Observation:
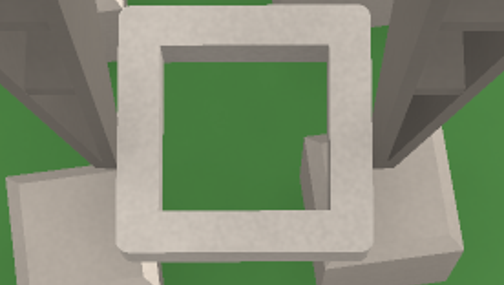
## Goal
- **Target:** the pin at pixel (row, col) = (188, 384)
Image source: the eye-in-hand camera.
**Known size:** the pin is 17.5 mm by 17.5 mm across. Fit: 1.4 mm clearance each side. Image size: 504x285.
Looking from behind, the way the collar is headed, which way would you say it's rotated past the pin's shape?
Clockwise.

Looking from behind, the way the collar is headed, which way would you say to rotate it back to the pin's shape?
Counterclockwise.

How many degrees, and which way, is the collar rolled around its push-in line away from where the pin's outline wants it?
8.0° clockwise.

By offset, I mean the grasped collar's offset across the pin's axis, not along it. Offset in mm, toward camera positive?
-3 mm

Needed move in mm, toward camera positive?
3 mm

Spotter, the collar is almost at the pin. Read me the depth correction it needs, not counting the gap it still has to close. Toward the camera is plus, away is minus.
+3 mm

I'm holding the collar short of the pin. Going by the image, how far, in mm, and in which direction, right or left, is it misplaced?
18 mm, left

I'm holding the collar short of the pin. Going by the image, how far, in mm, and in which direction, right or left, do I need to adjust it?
18 mm, right

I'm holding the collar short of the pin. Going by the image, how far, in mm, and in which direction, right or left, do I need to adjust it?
18 mm, right

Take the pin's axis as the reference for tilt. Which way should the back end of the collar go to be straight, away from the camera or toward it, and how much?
Away from the camera, 4.0 degrees.

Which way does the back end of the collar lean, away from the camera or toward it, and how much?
Toward the camera, 4.0 degrees.

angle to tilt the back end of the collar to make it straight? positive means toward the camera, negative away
-4.0°
